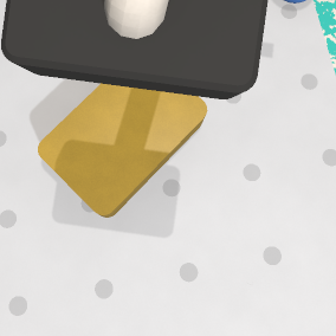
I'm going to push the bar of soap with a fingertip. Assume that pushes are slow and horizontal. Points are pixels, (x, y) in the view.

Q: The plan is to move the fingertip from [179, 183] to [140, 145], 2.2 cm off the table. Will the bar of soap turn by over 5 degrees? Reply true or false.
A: false
